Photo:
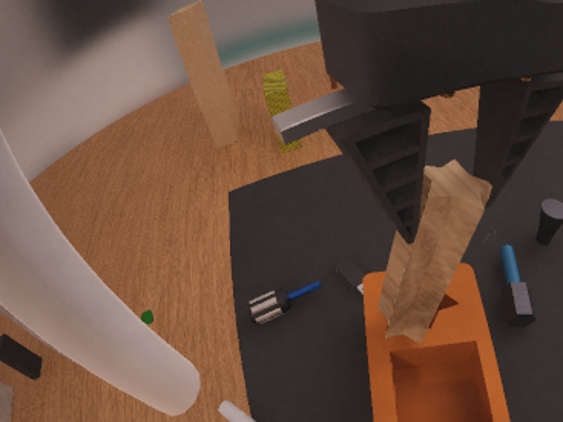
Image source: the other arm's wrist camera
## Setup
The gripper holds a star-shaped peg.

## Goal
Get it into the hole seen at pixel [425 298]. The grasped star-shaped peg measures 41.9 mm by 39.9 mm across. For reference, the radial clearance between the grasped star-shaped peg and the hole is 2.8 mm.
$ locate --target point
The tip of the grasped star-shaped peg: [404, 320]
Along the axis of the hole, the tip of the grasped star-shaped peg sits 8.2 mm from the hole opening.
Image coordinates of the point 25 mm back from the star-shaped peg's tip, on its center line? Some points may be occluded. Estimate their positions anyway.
[411, 300]

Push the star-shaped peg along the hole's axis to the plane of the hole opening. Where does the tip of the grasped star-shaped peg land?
[404, 325]

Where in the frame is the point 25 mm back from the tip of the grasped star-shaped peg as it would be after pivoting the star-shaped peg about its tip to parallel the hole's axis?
[403, 302]

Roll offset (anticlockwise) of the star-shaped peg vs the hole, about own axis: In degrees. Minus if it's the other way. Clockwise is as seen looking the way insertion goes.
25

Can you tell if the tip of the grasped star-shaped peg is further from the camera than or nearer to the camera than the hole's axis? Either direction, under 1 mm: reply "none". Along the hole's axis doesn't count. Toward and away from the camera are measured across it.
Nearer

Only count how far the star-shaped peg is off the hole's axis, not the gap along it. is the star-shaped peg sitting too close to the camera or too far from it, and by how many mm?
too close to the camera, 24 mm

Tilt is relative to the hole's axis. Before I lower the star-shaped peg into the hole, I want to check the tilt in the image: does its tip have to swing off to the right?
Yes

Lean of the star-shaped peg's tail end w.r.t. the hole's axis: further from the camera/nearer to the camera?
Further

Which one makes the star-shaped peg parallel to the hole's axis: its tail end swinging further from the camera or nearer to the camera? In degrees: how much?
Nearer, 4°

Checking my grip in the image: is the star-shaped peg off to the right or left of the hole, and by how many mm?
Left, 16 mm

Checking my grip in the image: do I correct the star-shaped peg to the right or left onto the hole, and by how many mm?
Right, 16 mm
